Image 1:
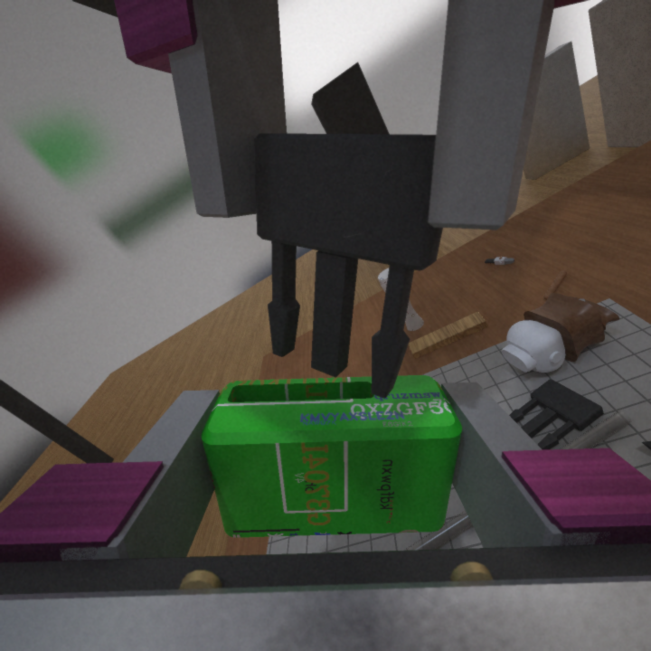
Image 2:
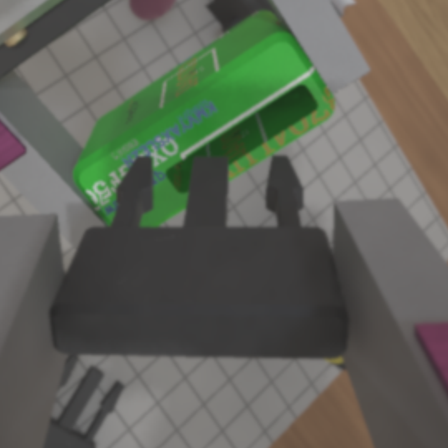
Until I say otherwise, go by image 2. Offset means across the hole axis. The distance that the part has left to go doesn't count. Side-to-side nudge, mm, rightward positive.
7 mm
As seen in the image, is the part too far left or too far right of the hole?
Too far left
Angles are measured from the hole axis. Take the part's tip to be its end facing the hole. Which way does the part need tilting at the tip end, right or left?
Left
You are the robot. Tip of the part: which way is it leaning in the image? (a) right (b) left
a
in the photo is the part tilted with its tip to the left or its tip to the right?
right
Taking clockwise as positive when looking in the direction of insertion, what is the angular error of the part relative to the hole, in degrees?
32°
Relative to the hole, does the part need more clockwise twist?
No.
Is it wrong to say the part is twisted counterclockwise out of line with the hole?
Yes
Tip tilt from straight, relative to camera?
2° toward the camera.
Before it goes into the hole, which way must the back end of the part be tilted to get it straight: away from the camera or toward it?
The back end must be tilted 2° toward the camera.
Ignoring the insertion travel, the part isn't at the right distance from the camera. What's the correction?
Bring it closer to the camera.
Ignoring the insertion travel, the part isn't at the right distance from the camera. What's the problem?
It's too far from the camera.
